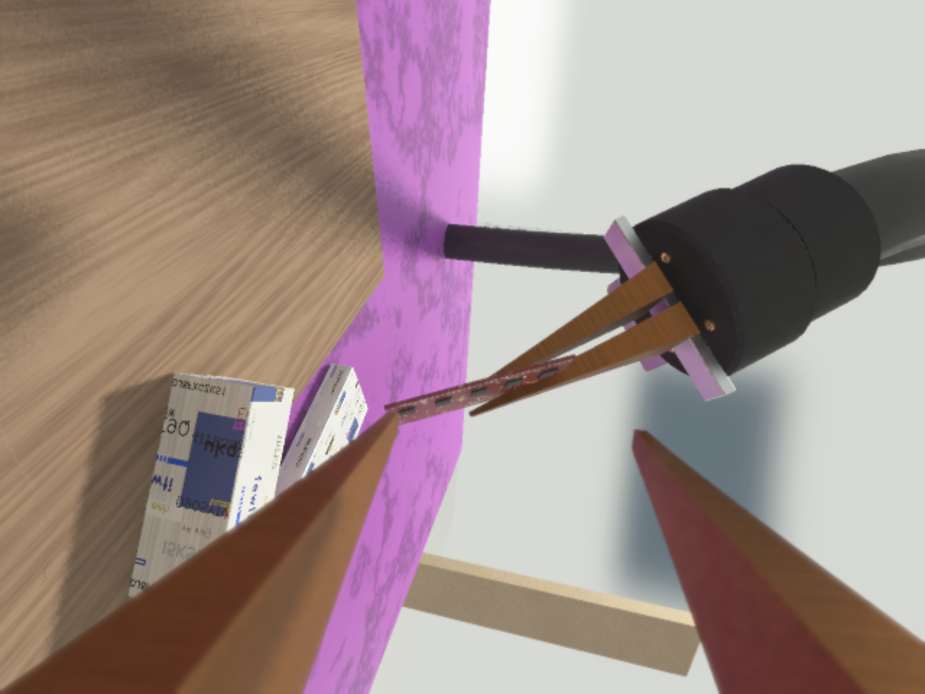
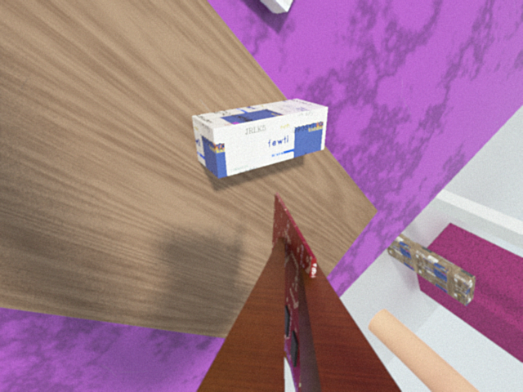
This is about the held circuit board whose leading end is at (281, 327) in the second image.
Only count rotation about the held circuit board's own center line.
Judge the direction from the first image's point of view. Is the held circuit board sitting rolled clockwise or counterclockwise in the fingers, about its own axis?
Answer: Clockwise
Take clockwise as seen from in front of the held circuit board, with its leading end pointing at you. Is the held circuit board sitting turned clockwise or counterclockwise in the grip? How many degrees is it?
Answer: 11° clockwise
